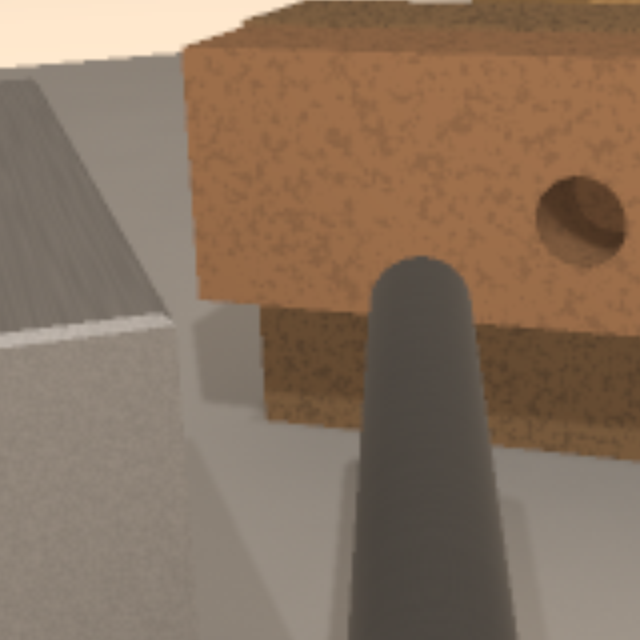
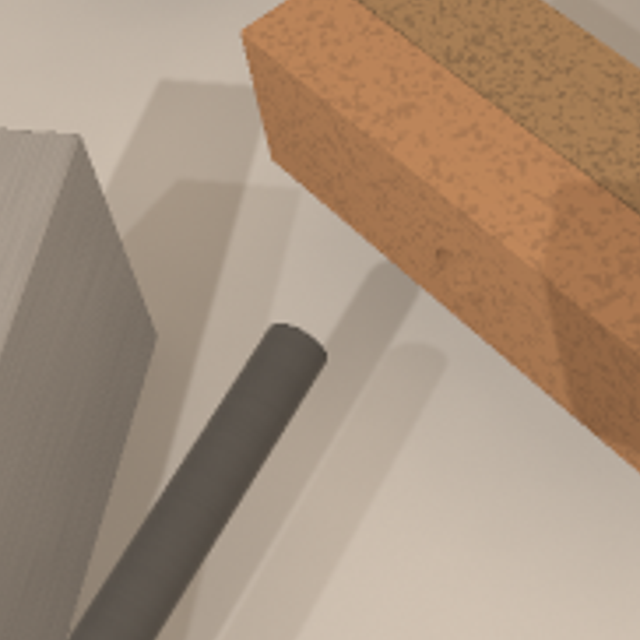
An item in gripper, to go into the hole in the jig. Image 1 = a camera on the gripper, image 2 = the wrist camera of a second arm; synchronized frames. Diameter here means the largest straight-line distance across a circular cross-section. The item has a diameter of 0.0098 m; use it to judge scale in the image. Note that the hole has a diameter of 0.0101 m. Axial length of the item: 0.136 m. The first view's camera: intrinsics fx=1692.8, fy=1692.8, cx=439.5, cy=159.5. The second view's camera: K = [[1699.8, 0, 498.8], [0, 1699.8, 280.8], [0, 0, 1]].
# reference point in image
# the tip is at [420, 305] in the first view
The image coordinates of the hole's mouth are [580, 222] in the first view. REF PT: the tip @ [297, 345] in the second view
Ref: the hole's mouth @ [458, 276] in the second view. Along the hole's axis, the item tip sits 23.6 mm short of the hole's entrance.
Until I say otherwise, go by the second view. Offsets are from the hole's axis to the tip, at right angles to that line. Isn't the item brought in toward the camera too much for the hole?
No

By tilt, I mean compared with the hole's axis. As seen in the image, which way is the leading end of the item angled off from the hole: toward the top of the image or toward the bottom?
top

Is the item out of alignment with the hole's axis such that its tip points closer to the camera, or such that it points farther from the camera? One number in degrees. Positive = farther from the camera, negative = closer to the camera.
12

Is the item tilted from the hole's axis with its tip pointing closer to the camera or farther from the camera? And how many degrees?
farther, 12 deg
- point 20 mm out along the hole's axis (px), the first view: [523, 275]
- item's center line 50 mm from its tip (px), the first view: [428, 520]
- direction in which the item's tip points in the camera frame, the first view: [-0.02, -0.20, 0.98]
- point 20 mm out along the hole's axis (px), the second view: [355, 357]
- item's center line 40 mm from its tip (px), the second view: [153, 573]
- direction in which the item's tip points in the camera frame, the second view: [0.42, -0.74, 0.53]
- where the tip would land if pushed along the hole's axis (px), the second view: [417, 251]
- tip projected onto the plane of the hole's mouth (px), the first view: [498, 241]
